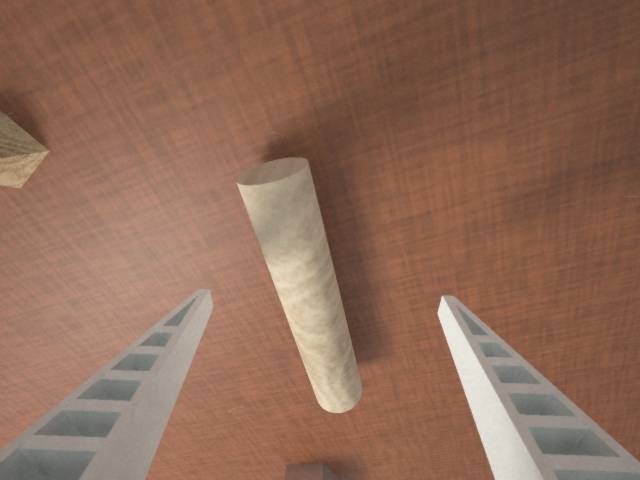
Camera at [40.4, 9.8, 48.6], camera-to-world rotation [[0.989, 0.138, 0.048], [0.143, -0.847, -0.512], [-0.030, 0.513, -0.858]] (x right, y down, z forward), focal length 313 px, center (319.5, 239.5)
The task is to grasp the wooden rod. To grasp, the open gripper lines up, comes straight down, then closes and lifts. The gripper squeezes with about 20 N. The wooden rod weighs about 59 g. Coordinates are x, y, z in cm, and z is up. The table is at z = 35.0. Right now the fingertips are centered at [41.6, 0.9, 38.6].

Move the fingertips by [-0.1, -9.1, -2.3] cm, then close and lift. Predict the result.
It's held firmly, and lifts cleanly.

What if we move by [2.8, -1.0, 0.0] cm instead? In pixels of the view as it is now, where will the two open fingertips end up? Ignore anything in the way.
[276, 323] and [494, 330]

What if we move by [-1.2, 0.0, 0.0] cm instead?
[183, 294] and [412, 300]

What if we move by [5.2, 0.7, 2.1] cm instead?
[335, 339] and [604, 348]

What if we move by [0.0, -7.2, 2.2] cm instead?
[201, 441] and [402, 449]
